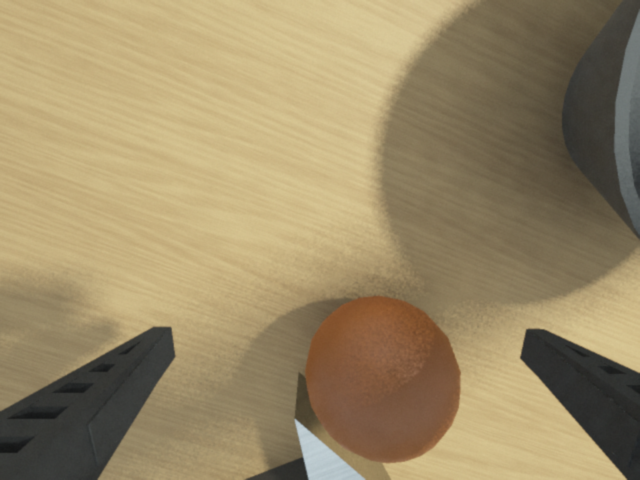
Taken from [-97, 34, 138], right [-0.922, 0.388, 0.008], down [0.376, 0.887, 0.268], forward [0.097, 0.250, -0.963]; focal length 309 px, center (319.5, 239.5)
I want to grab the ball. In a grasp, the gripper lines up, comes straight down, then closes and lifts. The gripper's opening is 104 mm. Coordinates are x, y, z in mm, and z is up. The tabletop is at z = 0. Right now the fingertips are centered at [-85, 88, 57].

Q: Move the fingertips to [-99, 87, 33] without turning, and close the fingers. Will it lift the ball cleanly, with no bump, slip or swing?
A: No.

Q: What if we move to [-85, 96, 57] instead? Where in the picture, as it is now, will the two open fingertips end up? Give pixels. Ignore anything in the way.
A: [187, 363] and [528, 365]

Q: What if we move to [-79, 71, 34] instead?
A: [164, 272] and [453, 274]

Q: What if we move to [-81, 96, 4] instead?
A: [225, 291] and [445, 293]

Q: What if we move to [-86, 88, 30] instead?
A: [208, 298] and [479, 300]

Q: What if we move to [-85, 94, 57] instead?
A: [183, 358] and [526, 360]
